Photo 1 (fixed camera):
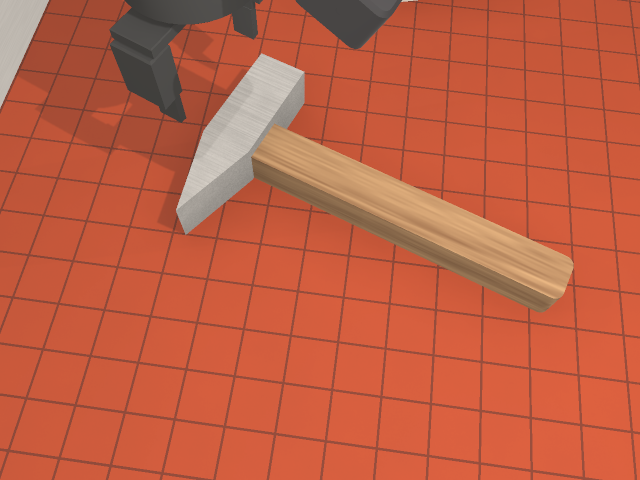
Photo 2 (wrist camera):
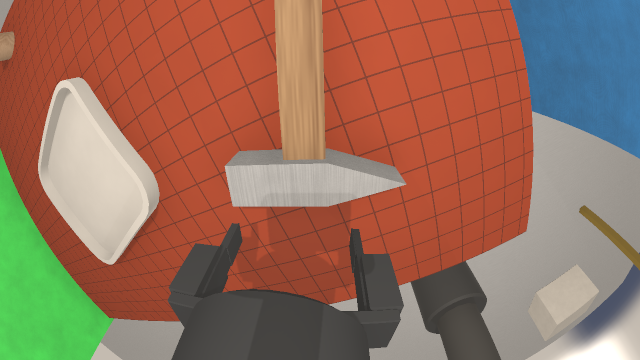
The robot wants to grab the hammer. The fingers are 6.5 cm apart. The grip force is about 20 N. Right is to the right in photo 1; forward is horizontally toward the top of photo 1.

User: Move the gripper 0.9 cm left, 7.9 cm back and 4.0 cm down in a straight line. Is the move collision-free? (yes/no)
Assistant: no
